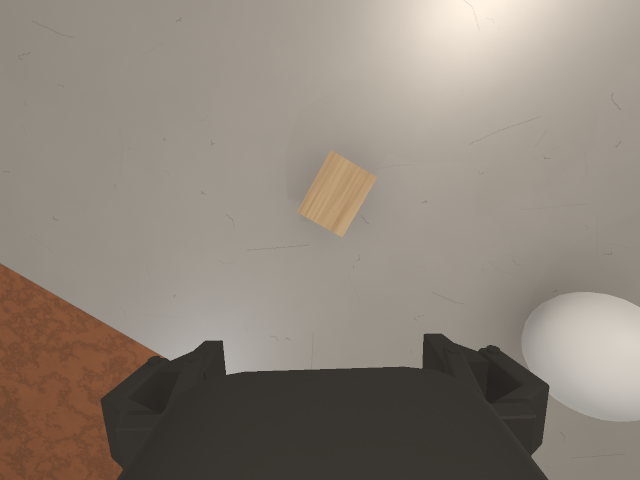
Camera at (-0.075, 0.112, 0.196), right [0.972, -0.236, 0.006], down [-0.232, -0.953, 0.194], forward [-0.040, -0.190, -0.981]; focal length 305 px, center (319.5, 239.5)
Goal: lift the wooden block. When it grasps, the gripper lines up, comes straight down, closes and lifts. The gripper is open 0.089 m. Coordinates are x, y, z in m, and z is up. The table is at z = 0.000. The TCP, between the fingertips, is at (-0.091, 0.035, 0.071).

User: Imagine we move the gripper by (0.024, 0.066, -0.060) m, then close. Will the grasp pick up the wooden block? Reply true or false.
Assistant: true

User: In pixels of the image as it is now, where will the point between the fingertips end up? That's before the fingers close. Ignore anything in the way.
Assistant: (334, 195)

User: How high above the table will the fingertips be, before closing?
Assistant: 0.012 m
